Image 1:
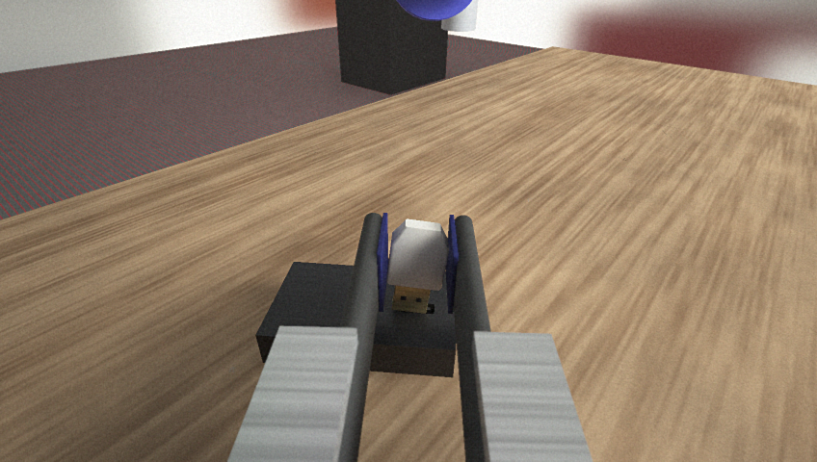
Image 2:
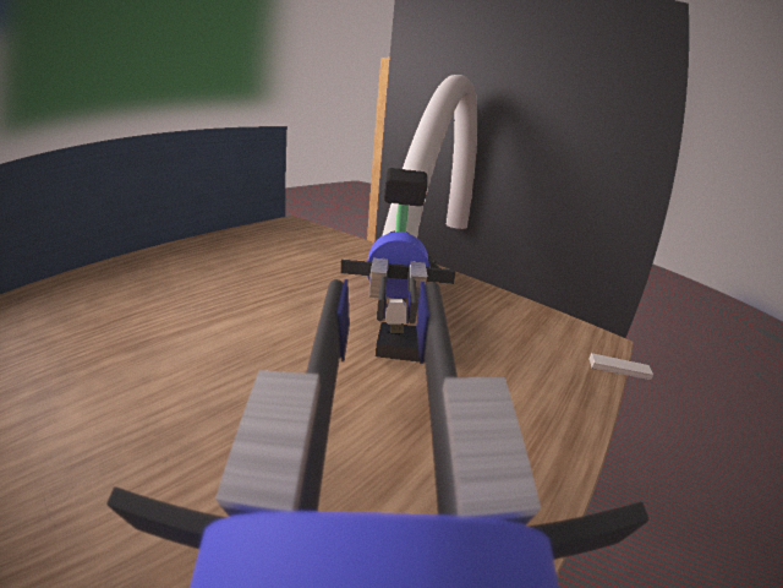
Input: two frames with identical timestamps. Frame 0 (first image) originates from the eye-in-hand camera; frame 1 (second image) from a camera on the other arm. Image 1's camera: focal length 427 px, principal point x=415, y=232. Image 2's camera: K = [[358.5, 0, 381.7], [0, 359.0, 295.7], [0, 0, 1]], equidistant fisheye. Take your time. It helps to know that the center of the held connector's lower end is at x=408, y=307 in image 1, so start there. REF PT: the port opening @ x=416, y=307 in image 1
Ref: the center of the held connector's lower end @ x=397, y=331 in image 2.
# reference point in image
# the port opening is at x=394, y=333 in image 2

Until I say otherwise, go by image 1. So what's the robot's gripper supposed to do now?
Tilt the held connector's top 7 degrees to the left and 5 degrees toward the viewer, pivoting on its tip. Roll it 3 degrees clockwise, as seen from its top. Shift the held connector 2.7 mm to the right and 1.2 mm away from the viewer. Then push it straight in.
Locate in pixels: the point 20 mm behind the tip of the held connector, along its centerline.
x=417, y=260
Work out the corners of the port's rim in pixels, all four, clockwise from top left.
x=399, y=301, x=434, y=304, x=434, y=314, x=398, y=311
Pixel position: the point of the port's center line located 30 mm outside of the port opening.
x=418, y=238
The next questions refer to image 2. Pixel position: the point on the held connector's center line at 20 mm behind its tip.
x=396, y=313
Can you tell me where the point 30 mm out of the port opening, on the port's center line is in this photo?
x=397, y=304
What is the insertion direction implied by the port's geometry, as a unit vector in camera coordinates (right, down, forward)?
[-0.08, 0.89, 0.44]
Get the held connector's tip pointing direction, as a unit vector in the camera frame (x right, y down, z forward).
[0.05, 0.86, 0.51]
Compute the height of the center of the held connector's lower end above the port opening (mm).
1.0
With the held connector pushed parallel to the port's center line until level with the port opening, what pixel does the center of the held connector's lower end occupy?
x=397, y=332
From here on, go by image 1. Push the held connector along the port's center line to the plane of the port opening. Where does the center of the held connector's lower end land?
x=408, y=310
